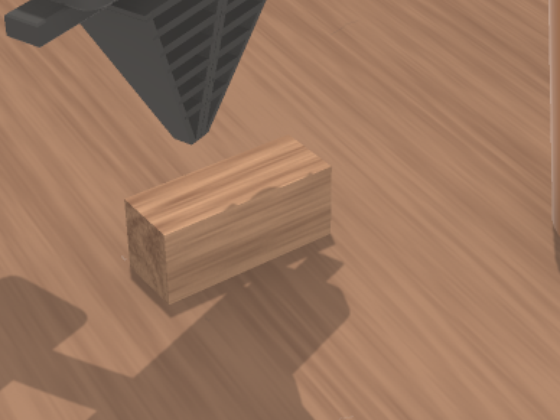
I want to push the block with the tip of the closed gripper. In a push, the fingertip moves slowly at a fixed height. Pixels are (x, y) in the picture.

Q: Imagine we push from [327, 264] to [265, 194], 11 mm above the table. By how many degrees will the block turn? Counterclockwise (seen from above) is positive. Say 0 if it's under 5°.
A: 39
